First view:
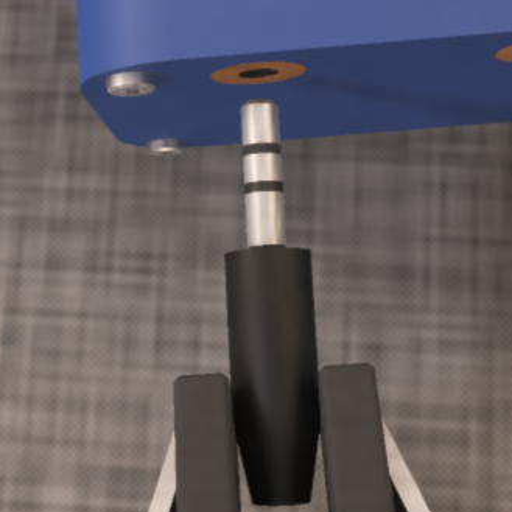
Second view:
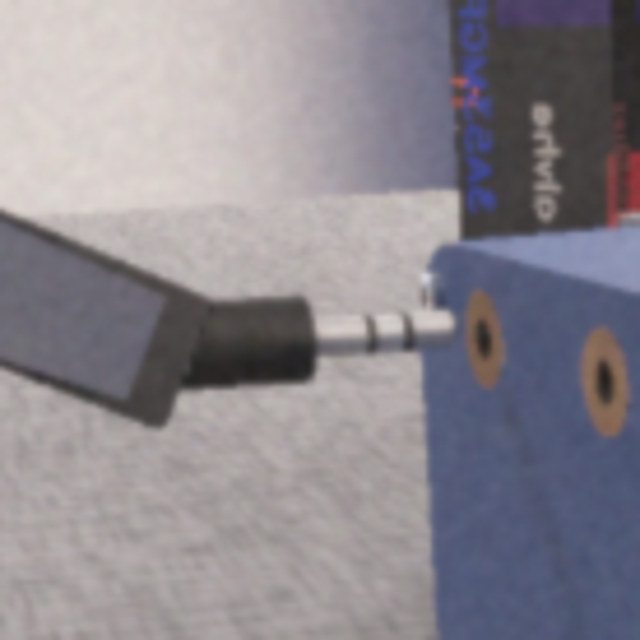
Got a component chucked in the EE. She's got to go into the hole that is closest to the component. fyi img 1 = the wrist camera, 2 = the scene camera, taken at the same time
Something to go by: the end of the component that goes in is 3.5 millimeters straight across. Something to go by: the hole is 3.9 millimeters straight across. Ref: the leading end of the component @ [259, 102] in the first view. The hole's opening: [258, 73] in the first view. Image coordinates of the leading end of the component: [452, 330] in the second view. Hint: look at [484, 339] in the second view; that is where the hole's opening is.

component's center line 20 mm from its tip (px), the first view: [271, 319]
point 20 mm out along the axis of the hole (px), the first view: [276, 286]
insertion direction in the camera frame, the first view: [-0.07, -0.98, 0.21]
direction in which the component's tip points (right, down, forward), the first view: [-0.04, -0.97, 0.24]
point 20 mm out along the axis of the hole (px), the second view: [276, 360]
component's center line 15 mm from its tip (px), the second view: [294, 340]
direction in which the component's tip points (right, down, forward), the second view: [0.92, -0.13, 0.37]
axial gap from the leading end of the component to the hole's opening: 0.30 cm
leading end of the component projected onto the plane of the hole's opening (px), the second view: [482, 327]
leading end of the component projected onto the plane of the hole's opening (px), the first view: [256, 70]
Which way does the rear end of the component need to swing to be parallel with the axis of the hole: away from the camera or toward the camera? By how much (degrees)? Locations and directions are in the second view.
1° toward
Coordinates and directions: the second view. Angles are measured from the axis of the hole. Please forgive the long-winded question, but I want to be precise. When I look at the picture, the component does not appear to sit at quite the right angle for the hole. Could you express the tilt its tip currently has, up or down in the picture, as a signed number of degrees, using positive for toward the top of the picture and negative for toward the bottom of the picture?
-2°
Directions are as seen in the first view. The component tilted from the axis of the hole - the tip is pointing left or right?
right
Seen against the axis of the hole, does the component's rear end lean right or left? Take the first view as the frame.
left
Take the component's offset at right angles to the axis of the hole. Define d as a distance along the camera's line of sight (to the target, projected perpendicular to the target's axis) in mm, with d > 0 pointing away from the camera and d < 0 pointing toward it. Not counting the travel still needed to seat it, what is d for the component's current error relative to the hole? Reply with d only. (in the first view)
-1.1
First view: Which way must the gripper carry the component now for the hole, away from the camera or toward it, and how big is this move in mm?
Away from the camera, 1.1 mm.
